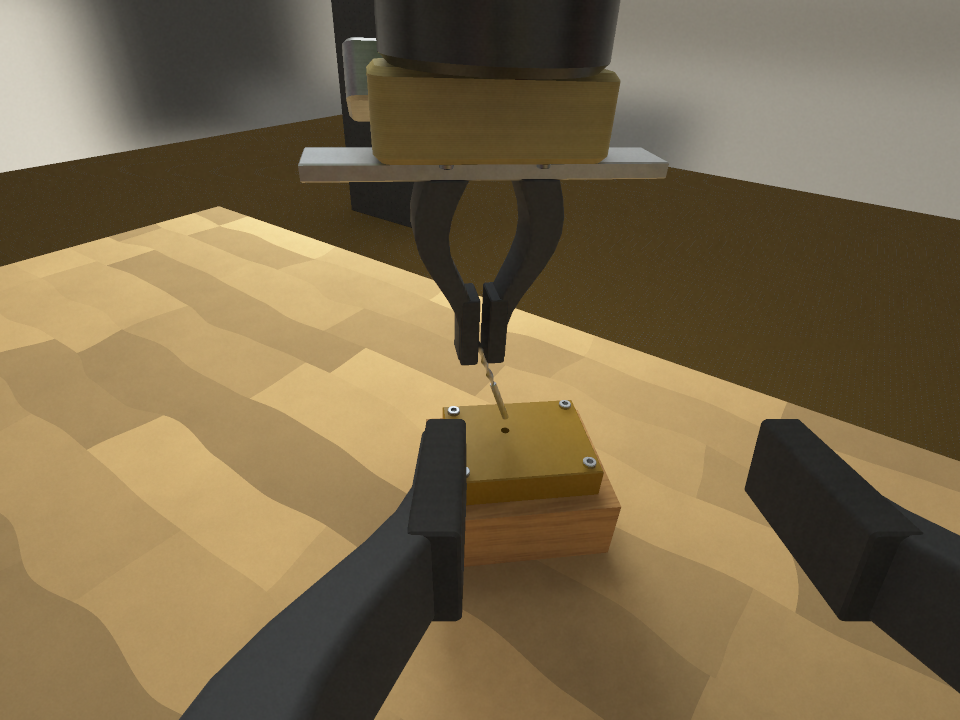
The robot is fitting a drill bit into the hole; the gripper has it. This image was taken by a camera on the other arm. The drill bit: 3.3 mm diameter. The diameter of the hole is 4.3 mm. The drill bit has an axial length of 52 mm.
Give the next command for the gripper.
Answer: Tilt the drill bit's tail end 19° right and 5° away from the camera, pivoting on its leading end. Move the drill bit 1 mm toward the camera. Then push it straight in.
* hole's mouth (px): [505, 430]
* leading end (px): [505, 417]
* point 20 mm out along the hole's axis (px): [508, 399]
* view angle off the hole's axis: 48°
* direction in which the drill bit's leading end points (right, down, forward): [0.29, 0.76, 0.58]
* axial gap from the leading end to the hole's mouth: 7 mm
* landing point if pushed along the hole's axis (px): [504, 428]
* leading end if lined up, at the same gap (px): [506, 419]
